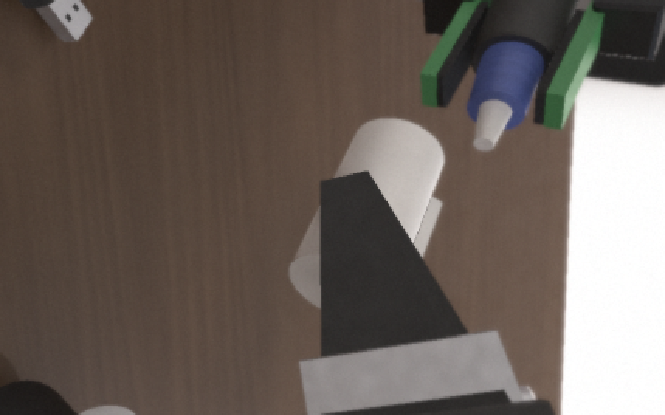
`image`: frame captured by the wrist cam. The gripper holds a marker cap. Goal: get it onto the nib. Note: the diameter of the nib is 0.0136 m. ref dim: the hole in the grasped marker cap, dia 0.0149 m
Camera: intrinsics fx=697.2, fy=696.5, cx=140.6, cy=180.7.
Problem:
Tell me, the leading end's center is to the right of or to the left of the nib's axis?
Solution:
Left
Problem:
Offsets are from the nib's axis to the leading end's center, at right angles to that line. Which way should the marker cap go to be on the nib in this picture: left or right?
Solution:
right
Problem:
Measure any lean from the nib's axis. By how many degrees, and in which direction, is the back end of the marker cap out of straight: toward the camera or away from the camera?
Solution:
4°, toward the camera
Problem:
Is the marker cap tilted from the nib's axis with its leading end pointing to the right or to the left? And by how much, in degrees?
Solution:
0 deg
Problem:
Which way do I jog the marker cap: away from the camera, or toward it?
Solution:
away
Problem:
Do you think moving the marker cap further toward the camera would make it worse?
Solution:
Yes
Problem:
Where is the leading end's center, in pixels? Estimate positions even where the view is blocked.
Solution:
(397,151)
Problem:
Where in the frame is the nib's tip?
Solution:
(483,144)
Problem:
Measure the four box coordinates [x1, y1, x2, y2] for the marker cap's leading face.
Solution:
[354, 117, 444, 182]
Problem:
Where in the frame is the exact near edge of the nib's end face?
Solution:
(486,138)
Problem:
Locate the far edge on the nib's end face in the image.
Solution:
(480,150)
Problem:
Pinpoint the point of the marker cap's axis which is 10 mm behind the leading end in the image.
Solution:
(383,184)
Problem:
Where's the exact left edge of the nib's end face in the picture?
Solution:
(473,141)
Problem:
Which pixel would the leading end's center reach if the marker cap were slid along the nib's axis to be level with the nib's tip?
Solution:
(416,107)
